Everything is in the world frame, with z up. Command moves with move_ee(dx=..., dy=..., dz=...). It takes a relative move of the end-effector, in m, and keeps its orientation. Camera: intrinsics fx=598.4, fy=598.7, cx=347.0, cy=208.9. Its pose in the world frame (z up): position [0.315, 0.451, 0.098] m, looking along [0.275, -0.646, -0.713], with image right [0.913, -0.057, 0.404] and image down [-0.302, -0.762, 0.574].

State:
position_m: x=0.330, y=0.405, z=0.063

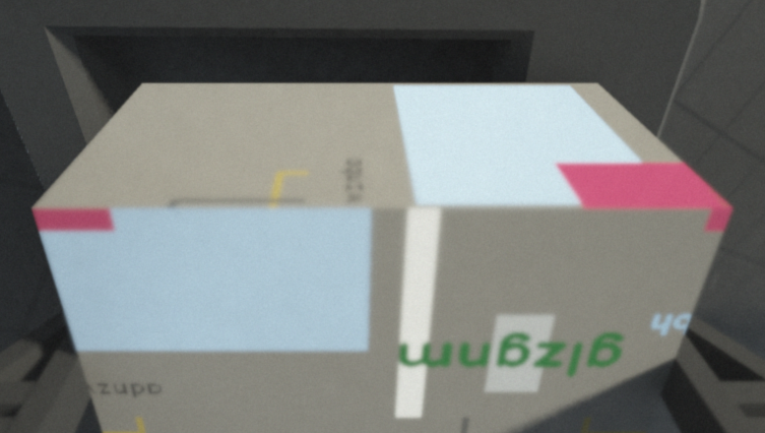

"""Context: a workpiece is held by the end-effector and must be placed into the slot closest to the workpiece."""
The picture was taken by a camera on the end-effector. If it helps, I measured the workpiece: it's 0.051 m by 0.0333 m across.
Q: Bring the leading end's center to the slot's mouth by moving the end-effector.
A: move_ee(dx=-0.006, dy=0.001, dz=-0.011)
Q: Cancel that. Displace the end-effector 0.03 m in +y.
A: move_ee(dx=0.000, dy=0.030, dz=0.000)
